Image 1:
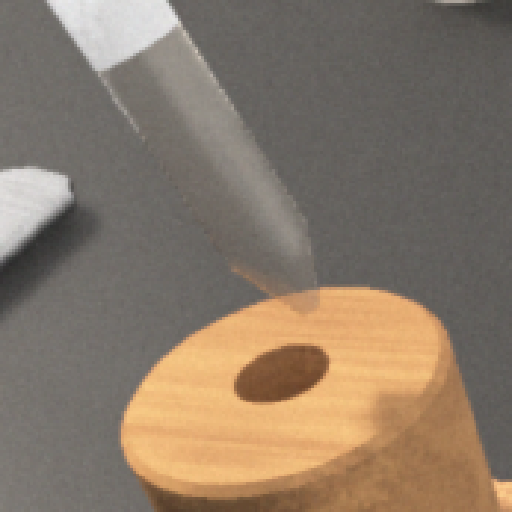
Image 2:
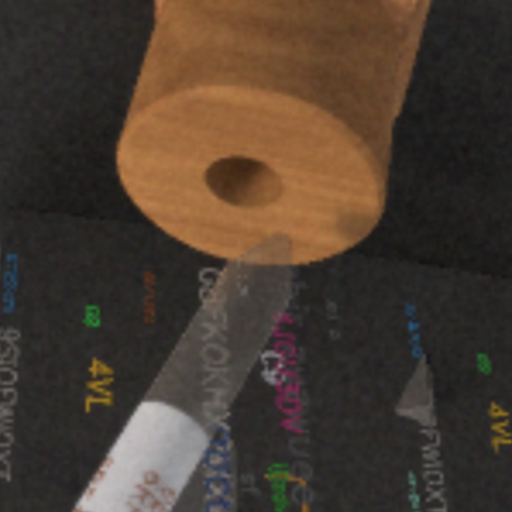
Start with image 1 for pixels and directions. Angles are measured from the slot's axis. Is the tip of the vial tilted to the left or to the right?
The tip is tilted to the right.
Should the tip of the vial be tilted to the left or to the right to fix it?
The tip should be tilted to the left.
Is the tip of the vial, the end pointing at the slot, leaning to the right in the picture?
Yes
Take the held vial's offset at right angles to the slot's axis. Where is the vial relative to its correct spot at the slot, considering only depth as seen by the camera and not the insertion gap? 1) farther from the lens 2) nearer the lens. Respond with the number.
2
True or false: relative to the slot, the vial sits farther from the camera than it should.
False
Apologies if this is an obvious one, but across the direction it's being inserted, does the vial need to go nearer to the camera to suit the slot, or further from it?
further
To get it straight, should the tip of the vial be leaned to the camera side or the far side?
Lean it 11° to the far side.
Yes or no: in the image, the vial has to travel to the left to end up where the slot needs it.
Yes
